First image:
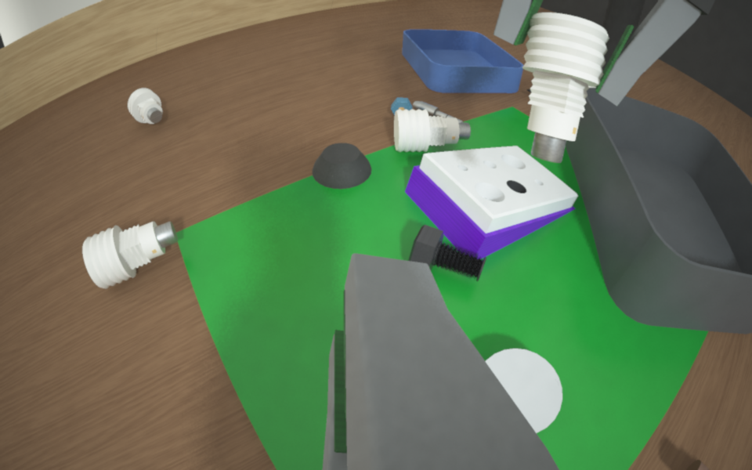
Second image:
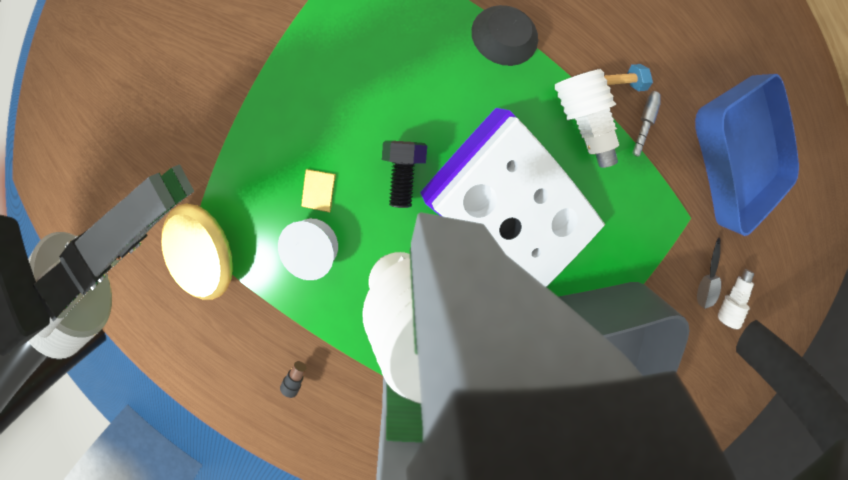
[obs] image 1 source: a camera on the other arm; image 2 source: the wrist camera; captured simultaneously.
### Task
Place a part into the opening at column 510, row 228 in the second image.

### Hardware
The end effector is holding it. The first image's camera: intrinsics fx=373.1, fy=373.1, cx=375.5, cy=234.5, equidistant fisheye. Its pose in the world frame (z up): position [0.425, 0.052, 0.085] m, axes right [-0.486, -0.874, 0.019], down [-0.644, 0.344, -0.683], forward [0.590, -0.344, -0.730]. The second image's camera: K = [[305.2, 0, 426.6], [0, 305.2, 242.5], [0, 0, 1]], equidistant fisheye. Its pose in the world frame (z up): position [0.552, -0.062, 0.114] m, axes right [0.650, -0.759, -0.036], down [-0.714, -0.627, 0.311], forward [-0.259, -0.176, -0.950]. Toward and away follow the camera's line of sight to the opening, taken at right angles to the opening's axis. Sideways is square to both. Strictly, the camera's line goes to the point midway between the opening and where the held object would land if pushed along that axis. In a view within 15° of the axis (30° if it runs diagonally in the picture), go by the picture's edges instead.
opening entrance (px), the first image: [516, 186]
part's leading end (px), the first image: [545, 158]
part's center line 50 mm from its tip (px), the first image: [566, 50]
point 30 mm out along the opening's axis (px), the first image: [533, 150]
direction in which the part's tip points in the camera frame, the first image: [-0.12, 0.91, 0.41]
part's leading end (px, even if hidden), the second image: [390, 270]
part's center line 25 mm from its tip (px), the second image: [408, 294]
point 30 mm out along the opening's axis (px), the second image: [529, 249]
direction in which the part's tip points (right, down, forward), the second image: [-0.36, -0.25, 0.90]
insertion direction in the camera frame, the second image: [-0.11, -0.43, 0.90]
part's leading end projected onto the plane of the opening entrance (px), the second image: [389, 221]
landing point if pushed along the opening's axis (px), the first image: [500, 248]
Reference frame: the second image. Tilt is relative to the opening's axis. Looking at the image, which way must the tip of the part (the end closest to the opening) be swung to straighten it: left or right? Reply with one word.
right
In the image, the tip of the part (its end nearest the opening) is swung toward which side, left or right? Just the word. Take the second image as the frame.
left
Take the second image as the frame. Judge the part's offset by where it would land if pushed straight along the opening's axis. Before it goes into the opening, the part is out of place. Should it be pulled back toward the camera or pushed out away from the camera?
Pushed out
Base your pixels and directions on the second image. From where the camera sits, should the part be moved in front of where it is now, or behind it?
behind
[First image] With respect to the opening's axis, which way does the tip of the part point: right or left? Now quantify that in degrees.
right, 12.2°
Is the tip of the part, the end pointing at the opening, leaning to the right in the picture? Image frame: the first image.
Yes
